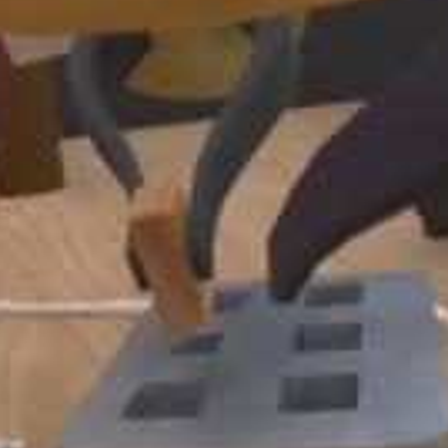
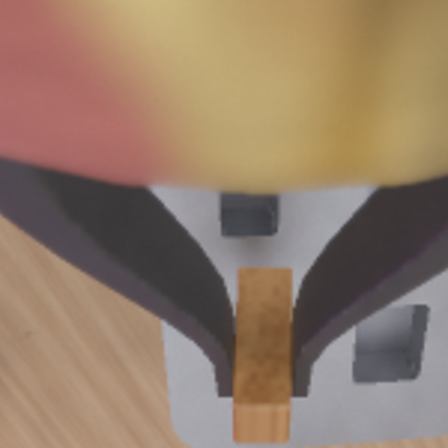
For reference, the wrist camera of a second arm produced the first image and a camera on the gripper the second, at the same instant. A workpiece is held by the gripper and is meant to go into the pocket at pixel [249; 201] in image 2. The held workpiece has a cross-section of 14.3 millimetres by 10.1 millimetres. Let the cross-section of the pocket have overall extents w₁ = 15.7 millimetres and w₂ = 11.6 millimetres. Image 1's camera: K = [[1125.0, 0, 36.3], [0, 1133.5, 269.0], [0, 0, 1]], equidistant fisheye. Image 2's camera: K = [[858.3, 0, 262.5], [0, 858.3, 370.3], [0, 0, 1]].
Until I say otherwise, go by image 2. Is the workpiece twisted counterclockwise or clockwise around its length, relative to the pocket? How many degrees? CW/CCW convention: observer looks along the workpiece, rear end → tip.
0.0°
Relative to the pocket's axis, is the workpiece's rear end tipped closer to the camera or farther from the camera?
Farther
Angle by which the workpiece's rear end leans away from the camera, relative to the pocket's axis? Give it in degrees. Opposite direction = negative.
18.0
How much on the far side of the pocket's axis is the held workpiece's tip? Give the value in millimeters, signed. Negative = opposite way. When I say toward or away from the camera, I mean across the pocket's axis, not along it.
13
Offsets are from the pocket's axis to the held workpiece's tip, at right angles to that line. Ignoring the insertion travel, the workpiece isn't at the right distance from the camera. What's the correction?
Bring it closer to the camera.
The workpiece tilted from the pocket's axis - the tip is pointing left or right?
Right
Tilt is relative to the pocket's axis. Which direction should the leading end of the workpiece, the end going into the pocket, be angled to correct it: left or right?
left
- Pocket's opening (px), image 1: x=196, y=344
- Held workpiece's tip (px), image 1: x=191, y=314
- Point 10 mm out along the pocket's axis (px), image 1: x=192, y=303
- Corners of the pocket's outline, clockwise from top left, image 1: x=178, y=336, x=224, y=333, x=215, y=353, x=166, y=355
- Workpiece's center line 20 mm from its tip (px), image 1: x=166, y=239
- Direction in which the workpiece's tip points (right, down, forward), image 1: [0.33, 0.83, 0.46]
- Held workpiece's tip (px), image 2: x=264, y=287
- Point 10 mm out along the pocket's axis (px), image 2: x=254, y=228
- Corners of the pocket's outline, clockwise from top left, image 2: x=218, y=165, x=279, y=162, x=278, y=234, x=220, y=238
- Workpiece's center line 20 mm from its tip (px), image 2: x=262, y=376
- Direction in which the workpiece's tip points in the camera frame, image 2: [0.02, -0.86, 0.51]
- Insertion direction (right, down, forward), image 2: [-0.11, -0.64, 0.76]
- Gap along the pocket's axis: 11 mm
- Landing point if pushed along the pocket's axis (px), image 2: x=259, y=257
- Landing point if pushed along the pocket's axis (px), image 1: x=195, y=360
